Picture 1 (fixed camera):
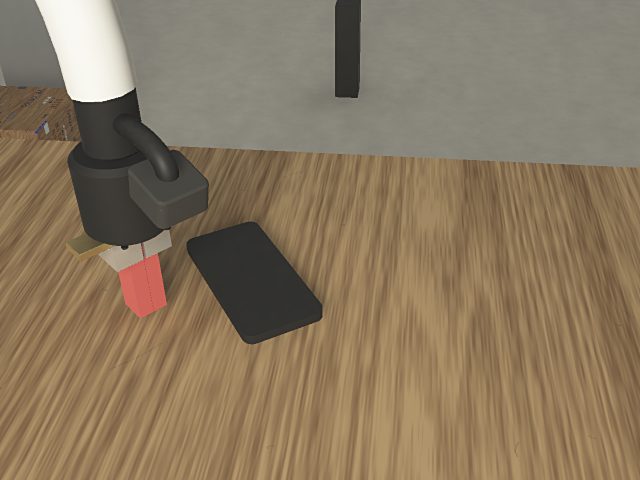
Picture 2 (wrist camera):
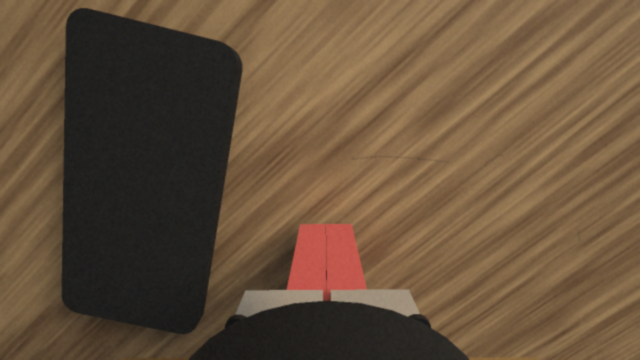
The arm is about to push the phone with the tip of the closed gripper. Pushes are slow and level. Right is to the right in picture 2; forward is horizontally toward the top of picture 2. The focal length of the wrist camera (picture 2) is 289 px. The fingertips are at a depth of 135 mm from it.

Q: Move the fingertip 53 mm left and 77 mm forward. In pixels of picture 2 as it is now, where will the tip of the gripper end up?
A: [194, 71]

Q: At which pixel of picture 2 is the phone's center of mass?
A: [145, 191]

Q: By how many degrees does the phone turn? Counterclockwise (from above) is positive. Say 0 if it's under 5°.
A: 20

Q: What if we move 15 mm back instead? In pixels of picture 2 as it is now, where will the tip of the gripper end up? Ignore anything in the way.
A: [325, 275]

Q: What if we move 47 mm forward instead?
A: [326, 145]

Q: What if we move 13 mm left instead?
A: [297, 245]

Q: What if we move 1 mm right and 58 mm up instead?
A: [330, 346]
